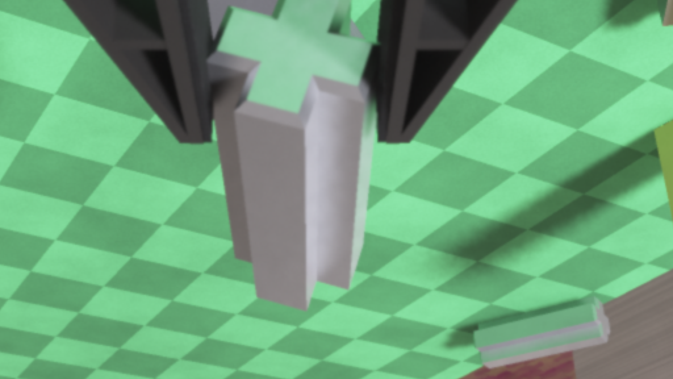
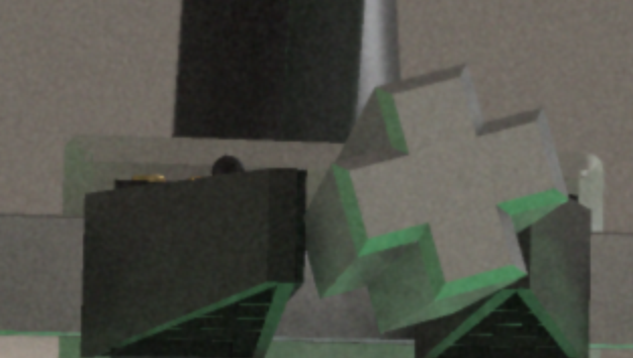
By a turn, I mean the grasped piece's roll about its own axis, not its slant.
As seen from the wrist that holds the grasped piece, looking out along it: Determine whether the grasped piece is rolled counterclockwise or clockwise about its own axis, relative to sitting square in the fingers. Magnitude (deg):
16.9 degrees clockwise
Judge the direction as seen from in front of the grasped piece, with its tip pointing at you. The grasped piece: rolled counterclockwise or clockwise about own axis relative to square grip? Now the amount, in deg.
16.9 degrees counterclockwise
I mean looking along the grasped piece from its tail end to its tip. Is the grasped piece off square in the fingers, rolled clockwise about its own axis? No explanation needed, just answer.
yes
